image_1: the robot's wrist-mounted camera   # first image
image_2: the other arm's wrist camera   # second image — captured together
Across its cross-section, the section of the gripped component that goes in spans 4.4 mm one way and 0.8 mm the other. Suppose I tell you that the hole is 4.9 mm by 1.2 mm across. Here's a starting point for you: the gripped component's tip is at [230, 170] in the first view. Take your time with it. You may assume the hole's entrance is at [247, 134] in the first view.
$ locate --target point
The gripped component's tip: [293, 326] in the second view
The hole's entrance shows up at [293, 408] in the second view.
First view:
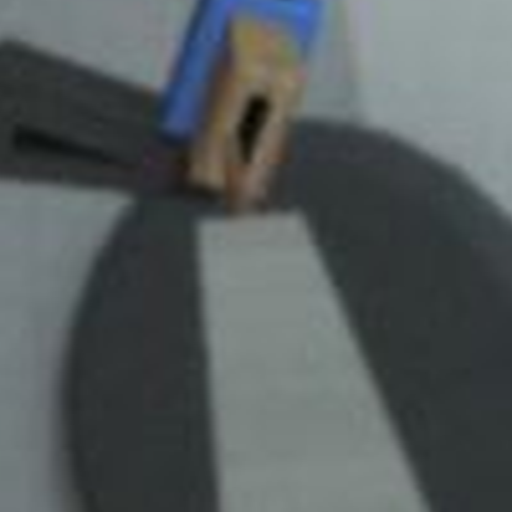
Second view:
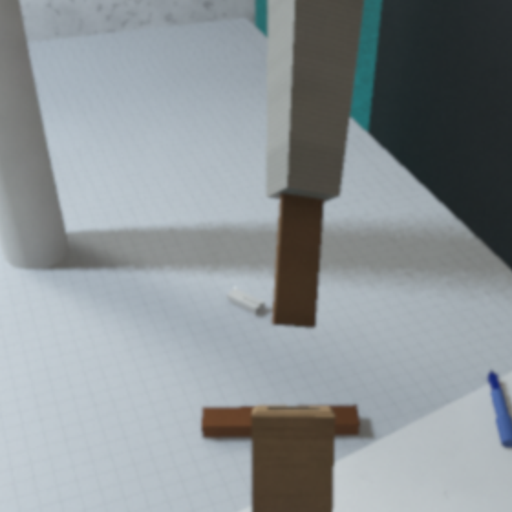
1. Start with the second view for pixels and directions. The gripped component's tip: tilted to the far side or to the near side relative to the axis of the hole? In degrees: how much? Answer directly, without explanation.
6 deg to the near side
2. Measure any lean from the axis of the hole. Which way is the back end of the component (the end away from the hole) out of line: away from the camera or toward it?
Away from the camera
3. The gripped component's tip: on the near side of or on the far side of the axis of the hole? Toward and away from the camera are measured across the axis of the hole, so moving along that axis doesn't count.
near side
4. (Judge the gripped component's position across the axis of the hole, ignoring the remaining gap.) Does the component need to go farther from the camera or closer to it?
Farther from the camera, by 1 mm.
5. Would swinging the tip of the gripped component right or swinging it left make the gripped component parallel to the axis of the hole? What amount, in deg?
3 deg right
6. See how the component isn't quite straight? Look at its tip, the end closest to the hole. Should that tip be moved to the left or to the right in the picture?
Right
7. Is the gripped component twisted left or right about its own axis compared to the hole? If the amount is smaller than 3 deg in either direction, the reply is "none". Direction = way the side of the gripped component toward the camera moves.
right
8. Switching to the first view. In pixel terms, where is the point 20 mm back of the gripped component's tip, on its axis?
[267, 335]
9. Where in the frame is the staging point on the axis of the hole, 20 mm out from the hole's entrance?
[256, 251]
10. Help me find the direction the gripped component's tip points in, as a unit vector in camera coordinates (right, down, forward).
[-0.12, -0.39, 0.91]
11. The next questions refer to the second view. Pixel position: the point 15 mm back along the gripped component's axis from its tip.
[304, 169]
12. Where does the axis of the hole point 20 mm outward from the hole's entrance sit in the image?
[295, 202]
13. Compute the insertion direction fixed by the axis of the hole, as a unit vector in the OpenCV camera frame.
[-0.01, 0.99, 0.15]
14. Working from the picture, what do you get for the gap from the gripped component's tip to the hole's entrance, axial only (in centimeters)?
0.8
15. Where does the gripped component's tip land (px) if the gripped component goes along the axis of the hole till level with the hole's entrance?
[292, 410]
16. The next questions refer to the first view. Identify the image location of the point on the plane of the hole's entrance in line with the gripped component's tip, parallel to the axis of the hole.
[228, 127]
